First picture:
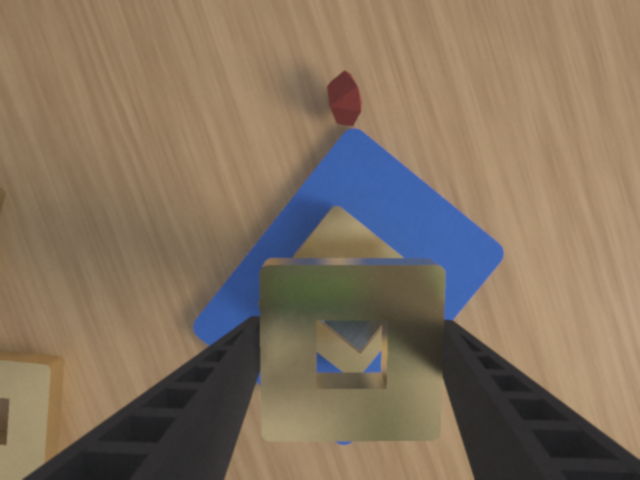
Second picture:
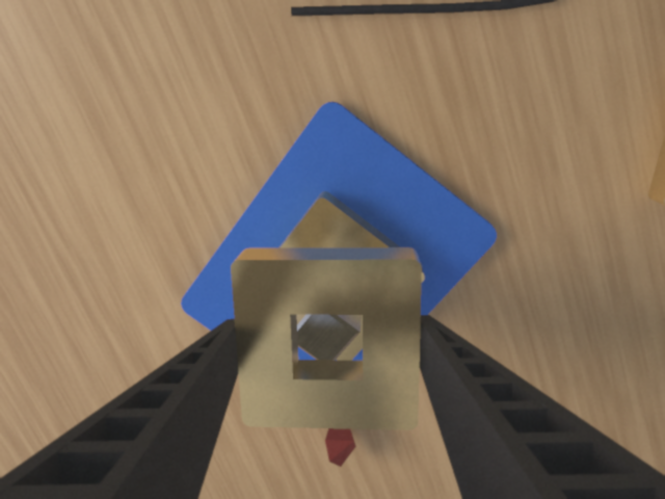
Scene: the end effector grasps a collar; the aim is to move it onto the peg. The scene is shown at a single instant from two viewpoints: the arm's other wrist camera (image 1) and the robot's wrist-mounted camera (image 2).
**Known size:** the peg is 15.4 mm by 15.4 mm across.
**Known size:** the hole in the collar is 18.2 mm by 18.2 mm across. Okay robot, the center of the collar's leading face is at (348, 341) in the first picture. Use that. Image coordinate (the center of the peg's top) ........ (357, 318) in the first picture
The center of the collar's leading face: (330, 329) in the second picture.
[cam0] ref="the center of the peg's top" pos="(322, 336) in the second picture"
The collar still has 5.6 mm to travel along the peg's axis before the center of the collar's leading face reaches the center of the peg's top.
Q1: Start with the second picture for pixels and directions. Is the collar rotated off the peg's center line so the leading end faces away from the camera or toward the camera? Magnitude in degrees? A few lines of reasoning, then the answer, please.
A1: If it were straight, the collar would be seen about 27° from end-on
It's seen about 24° from end-on
Its tail end leans 27 - 24 = 3° toward the camera, so its leading end points away from the camera
Answer: Away, 3 degrees
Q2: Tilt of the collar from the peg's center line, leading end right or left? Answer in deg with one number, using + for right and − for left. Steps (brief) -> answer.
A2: Leading end at (330, 329)
10 mm back along its center line: (327, 345)
If it were straight, that would be at (326, 347)
The difference has a component of 0.3 px right
At about 3.88 px/mm, that's 0.3 / 3.88 = 0.1 mm
Its tail end leans asin(0.1 / 10) = 1° that way, so its leading end points left
Answer: -1
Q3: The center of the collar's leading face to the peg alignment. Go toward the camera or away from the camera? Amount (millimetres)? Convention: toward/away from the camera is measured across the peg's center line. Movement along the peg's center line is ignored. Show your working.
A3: The second picture: leading end at (330, 329), peg at (322, 336)
The first picture: leading end at (348, 341), peg at (357, 318)
Let g be the gap along the axis, d the offset away from the second picture's camera, and s the offset to the right in the second picture
s ≈ 1.7 mm
In the second picture it looks -2.3 mm out along the axis: 0.47 g + 0.88 d - 0.01 s = -2.3
In the first picture it looks 4.7 mm out along the axis: 0.25 g - 0.78 d - 0.58 s = 4.7
Solving: g = 5.5 mm, d = -5.5 mm
Answer: Away, 5.5 mm
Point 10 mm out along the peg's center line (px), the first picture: (360, 327)
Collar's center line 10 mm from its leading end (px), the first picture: (351, 353)
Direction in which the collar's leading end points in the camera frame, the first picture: [-0.01, -0.13, 0.99]
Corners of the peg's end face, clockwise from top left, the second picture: (317, 306), (355, 334), (327, 365), (290, 339)
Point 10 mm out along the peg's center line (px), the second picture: (318, 353)
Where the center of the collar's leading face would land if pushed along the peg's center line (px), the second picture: (331, 320)
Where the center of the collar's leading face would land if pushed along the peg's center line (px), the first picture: (347, 335)
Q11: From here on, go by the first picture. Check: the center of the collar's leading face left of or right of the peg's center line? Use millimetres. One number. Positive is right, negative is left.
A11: -2.8
